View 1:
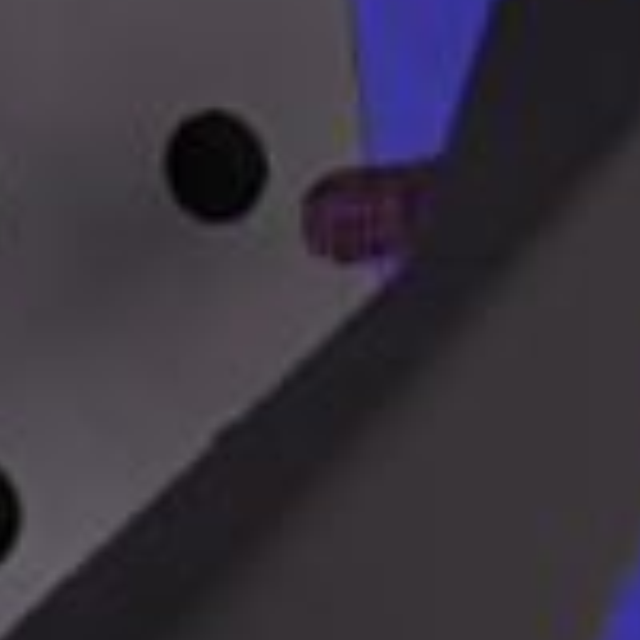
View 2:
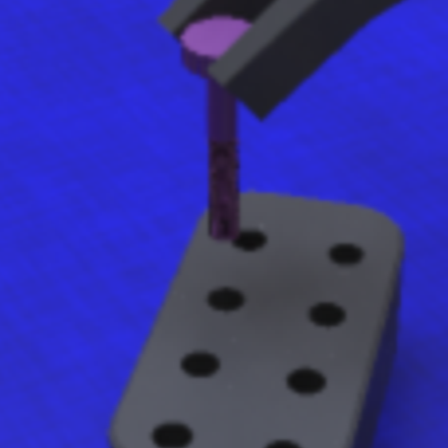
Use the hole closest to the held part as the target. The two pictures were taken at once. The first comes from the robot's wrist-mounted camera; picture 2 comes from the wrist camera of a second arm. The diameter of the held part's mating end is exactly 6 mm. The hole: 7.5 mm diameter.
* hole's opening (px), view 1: [216, 167]
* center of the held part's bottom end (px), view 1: [339, 219]
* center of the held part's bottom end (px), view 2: [223, 233]
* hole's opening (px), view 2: [225, 299]
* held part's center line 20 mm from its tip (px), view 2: [222, 146]
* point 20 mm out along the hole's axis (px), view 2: [226, 215]
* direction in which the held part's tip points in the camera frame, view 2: [0.01, 0.79, 0.61]
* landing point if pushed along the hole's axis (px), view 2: [223, 285]
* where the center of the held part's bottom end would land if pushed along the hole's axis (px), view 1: [243, 229]
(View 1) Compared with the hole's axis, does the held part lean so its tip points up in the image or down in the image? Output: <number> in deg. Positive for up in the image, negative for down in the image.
-0.5
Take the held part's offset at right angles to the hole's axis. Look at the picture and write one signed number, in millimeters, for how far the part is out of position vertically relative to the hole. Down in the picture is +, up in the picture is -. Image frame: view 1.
+4.2 mm
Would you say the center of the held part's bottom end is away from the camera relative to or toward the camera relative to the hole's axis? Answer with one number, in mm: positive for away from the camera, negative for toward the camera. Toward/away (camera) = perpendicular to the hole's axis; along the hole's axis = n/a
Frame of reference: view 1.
1.3
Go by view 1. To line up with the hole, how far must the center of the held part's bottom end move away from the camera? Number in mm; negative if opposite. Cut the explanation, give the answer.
-1.3
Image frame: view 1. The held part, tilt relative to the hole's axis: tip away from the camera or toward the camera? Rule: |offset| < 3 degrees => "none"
none
